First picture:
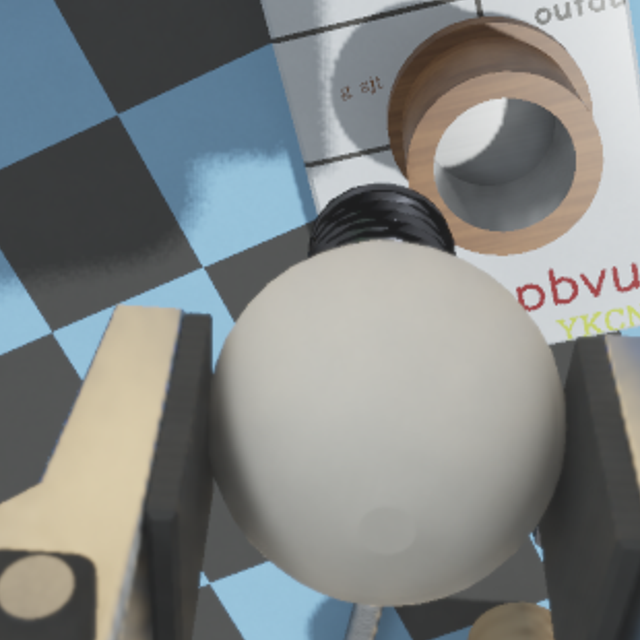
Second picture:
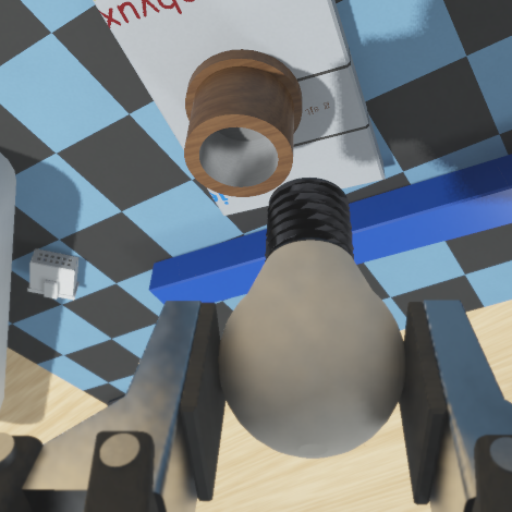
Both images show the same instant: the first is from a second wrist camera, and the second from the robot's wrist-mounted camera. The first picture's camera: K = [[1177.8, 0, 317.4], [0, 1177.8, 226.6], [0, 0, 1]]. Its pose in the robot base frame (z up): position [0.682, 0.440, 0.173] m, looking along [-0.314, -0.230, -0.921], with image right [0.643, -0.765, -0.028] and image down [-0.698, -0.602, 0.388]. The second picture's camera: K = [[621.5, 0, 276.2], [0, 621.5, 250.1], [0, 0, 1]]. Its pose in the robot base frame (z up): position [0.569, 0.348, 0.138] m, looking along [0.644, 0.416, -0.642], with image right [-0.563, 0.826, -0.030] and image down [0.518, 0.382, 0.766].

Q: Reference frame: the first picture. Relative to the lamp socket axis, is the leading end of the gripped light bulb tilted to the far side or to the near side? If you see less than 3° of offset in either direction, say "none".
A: none
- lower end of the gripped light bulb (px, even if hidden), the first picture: [381, 247]
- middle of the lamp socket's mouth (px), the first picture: [504, 166]
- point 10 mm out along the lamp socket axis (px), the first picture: [514, 194]
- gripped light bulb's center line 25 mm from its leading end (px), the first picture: [383, 355]
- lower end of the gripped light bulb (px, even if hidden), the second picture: [308, 205]
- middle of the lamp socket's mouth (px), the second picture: [238, 158]
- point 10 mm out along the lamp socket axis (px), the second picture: [235, 189]
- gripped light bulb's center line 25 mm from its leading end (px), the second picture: [310, 305]
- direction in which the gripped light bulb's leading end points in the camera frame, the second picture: [0.02, -0.76, 0.65]
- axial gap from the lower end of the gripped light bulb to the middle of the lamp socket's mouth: 1.9 cm
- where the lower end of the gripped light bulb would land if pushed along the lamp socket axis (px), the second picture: [308, 144]
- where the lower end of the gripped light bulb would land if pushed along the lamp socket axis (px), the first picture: [378, 188]
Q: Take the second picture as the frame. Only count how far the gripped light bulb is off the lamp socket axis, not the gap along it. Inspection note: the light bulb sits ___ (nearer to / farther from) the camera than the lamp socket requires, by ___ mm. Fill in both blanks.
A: Nearer to, 5 mm
